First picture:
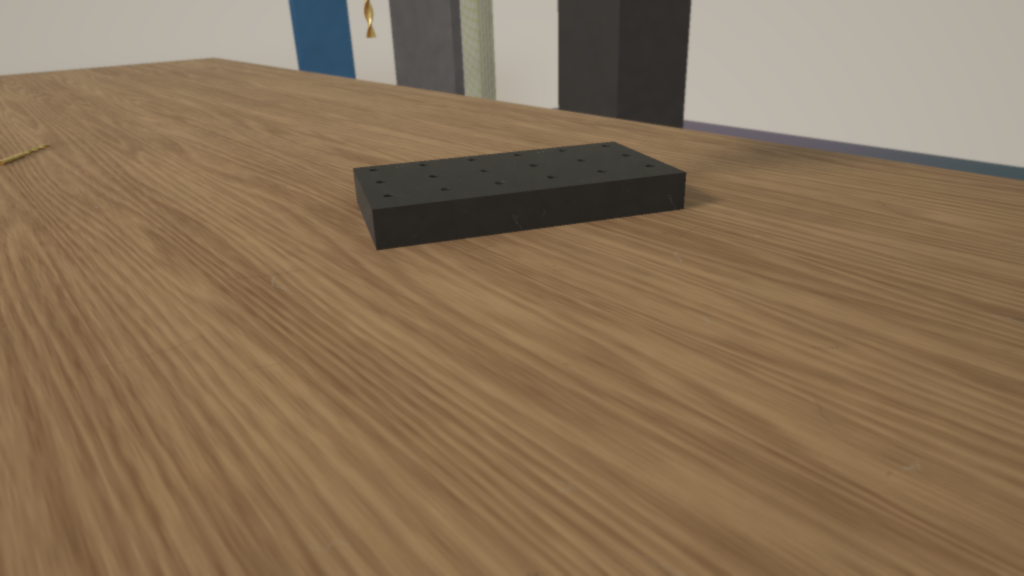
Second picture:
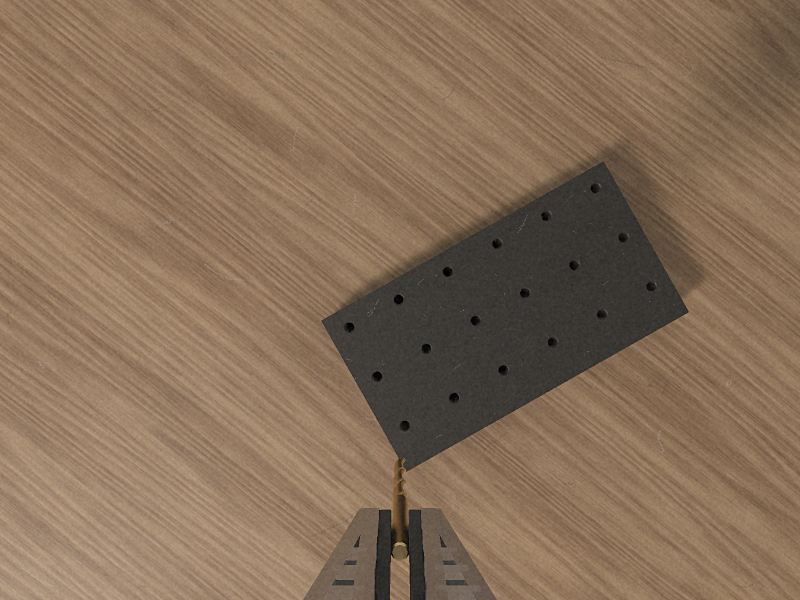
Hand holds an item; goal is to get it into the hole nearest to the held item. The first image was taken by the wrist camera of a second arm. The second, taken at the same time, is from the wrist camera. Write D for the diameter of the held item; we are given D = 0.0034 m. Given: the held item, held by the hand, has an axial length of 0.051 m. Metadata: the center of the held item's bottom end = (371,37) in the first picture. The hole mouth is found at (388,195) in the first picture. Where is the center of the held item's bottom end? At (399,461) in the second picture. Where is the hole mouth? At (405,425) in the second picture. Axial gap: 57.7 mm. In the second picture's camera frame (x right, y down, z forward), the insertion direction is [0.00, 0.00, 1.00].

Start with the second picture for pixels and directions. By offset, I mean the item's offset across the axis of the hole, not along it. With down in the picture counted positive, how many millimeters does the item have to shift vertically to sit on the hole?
4.4 mm

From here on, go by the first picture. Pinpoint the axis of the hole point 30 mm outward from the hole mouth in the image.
(380,117)

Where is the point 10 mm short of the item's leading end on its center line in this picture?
(368,7)

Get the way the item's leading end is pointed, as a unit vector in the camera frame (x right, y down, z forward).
[0.03, 0.92, 0.40]

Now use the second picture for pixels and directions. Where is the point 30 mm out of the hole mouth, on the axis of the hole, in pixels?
(406,448)

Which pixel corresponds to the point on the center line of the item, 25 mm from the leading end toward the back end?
(399,495)

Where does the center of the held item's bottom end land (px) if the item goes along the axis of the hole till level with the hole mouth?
(399,414)

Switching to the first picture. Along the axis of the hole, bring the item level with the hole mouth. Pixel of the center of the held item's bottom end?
(388,192)

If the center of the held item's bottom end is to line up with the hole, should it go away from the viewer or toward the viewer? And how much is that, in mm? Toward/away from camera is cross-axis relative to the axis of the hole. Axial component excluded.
Toward, 4.9 mm

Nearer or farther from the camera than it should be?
farther
